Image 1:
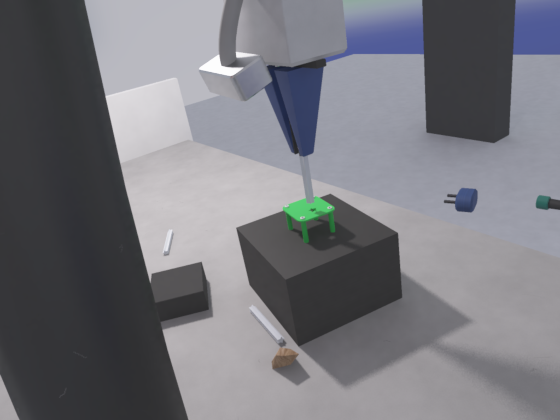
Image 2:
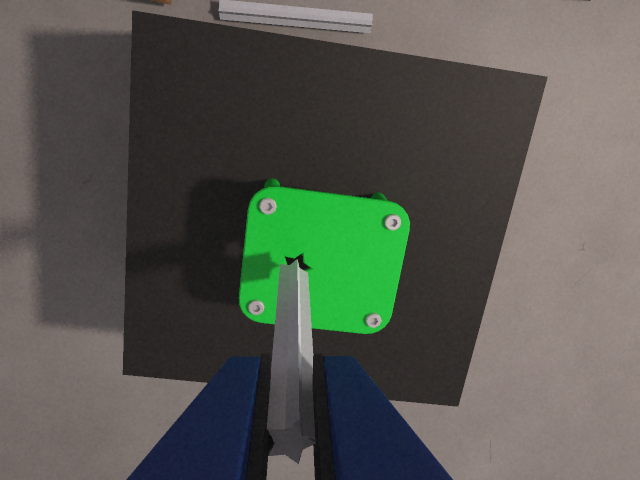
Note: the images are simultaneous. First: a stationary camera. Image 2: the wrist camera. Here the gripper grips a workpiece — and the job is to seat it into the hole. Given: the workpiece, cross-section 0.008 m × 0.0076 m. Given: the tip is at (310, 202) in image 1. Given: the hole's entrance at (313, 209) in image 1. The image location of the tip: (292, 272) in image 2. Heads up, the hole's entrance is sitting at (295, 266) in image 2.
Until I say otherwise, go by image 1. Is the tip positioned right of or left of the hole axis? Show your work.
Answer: Tip at (310, 202), hole at (313, 209)
Gap along the axis ≈ 9.2 mm
Pushed straight in, it lands at (311, 210)
Its miss has a component of 1.2 px left
Scale that way ≈ 0.99 px/mm
Offset = 1.2 / 0.99 = 1.2 mm
Answer: left
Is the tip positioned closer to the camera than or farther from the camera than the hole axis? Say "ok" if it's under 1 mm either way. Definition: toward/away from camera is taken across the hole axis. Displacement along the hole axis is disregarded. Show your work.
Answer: Image 1: tip at (310, 202), hole at (313, 209)
Image 2: tip at (292, 272), hole at (295, 266)
Let g be the gap along the axis, d the offset away from image 1's camera, and s the offset to the right in image 1
s ≈ -1.2 mm
In image 1 it looks 7.5 mm out along the axis: 0.9 g + 0.44 d = 7.5
In image 2 it looks -0.9 mm across the axis (right is positive): 0.84 d - 0.54 s = -0.9
Solving: g = 9.2 mm, d = -1.8 mm
Answer: closer
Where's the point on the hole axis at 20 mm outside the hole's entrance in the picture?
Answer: (310, 191)
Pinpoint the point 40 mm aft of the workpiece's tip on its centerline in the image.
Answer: (304, 165)
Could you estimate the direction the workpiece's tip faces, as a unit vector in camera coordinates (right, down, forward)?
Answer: [0.16, 0.89, 0.43]
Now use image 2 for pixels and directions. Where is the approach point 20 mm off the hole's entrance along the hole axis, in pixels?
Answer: (295, 295)
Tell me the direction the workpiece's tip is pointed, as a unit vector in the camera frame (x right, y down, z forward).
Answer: [-0.05, -0.31, 0.95]
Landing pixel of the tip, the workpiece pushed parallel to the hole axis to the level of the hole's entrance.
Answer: (292, 260)
